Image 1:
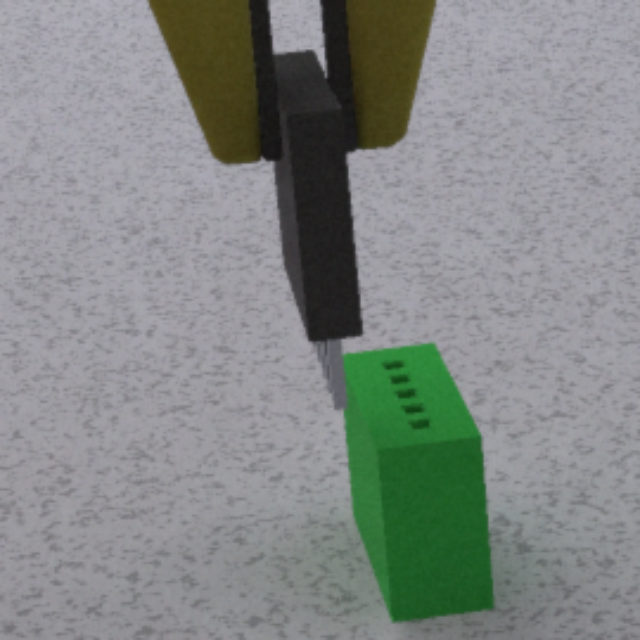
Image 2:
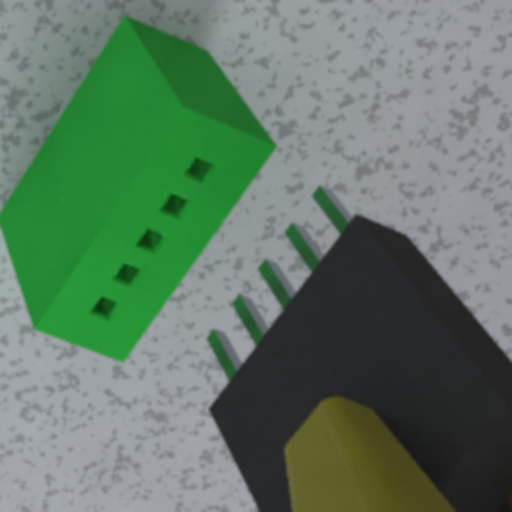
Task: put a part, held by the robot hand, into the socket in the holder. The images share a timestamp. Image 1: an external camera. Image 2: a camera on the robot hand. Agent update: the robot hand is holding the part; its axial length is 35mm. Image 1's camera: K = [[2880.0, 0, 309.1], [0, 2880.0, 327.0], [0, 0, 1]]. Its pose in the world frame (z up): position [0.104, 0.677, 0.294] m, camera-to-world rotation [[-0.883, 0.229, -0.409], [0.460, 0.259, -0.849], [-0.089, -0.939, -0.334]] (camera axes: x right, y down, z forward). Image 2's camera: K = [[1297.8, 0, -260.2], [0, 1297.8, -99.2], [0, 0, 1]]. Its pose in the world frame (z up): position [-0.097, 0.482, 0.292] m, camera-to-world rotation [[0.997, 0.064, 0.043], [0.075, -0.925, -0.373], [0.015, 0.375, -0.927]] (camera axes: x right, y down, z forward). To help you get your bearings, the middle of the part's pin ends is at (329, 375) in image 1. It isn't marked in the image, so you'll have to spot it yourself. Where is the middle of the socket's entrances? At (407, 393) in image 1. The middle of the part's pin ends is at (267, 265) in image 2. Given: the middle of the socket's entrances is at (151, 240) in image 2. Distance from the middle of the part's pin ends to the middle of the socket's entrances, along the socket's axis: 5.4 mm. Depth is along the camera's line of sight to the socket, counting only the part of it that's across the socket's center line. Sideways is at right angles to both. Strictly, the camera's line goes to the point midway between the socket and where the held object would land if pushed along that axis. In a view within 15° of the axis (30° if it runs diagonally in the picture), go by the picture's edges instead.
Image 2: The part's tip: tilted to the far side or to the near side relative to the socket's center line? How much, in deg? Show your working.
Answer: Tip at (267, 265)
10 mm back along its center line: (307, 328)
If it were straight, that would be at (306, 329)
The difference has a component of 0.2 px to the near side
At about 7.75 px/mm, that's 0.2 / 7.75 = 0.0 mm
Its tail end leans asin(0.0 / 10) = 0° that way
Answer: 0 degrees

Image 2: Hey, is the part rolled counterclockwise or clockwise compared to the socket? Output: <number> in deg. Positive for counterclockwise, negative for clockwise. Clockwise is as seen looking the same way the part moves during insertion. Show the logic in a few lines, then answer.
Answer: Across its tip, its midline runs from (211, 340) to (325, 187)
Matched to the socket, that would run from (212, 341) to (324, 186)
So it's rolled about 1° clockwise
Answer: -1
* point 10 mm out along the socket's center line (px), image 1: (400, 313)
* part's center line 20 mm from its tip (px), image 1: (313, 210)
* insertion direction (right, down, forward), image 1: [0.09, 0.94, 0.33]
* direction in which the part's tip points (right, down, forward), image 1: [0.09, 0.93, 0.35]
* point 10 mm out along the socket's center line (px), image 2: (181, 299)
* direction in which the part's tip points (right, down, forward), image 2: [-0.03, -0.37, 0.93]
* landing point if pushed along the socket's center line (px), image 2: (248, 234)
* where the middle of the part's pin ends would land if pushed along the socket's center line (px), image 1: (333, 418)
